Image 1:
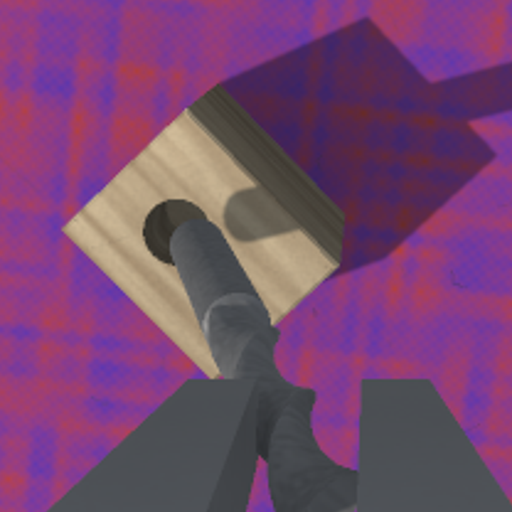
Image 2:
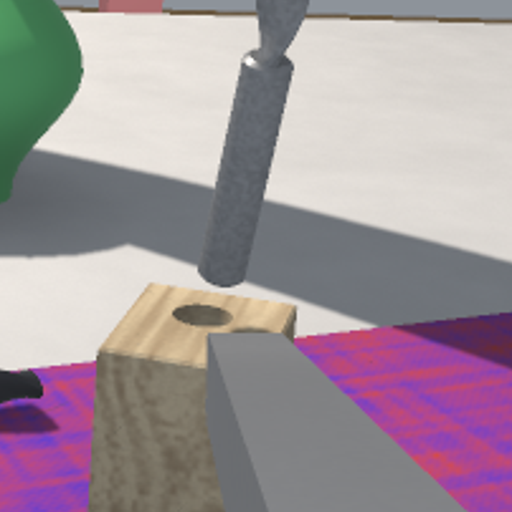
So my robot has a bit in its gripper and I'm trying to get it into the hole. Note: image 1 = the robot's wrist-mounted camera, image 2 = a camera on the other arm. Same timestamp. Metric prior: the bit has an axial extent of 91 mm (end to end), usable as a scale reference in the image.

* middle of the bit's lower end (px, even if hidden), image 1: (196,244)
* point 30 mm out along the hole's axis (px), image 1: (143,279)
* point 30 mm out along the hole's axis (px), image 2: (216,146)
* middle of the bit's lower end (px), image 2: (220,276)
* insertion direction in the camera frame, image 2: [-0.05, 0.97, 0.26]
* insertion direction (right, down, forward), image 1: [0.01, -0.18, 0.98]
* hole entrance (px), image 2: (202,315)
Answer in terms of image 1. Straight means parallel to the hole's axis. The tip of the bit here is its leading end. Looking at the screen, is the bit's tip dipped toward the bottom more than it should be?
No
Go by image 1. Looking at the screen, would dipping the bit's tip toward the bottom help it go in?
Yes
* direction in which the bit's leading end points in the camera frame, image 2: [-0.14, 0.87, 0.47]
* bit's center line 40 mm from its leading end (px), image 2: (268,61)
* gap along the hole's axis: 8.5 mm
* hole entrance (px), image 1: (177,232)
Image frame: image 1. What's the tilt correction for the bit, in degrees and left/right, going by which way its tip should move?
14.1° right
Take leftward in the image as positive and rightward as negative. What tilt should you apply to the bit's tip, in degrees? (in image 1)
-14.1°
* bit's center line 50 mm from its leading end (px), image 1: (250,352)
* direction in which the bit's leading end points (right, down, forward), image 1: [-0.24, -0.21, 0.95]
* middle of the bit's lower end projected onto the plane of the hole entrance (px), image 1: (204,232)
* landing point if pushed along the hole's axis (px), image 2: (216,323)
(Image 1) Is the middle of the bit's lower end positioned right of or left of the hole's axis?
right
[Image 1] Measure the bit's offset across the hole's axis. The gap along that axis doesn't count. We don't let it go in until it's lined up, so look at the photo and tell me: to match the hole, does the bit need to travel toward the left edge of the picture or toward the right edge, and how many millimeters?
Toward the left edge, 4.1 mm
